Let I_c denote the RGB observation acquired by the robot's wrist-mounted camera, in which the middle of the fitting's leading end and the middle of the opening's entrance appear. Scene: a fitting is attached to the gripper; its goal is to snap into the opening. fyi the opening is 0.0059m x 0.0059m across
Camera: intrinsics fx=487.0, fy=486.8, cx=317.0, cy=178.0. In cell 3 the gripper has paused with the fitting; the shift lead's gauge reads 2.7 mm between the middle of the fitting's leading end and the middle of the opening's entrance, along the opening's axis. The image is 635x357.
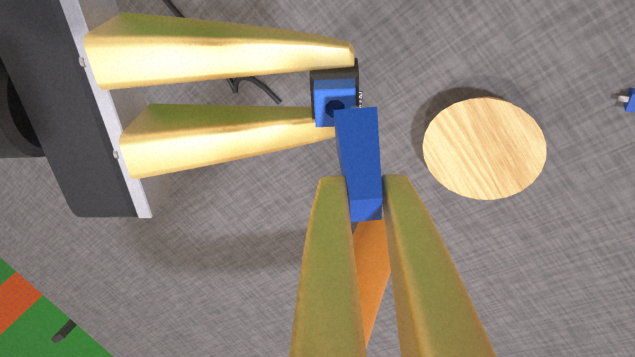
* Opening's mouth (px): (335, 108)
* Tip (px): (353, 109)
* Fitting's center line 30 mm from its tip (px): (363, 189)
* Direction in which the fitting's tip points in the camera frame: [-0.04, -0.78, 0.62]
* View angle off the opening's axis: 25°
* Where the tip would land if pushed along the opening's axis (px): (353, 106)

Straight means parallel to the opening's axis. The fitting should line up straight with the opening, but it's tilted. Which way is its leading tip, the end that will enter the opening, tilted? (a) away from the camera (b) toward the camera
b

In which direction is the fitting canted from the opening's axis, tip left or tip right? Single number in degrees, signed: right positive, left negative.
-3

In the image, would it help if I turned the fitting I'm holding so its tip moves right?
Yes

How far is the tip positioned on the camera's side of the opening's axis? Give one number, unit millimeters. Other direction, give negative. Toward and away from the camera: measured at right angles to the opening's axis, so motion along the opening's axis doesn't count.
+1
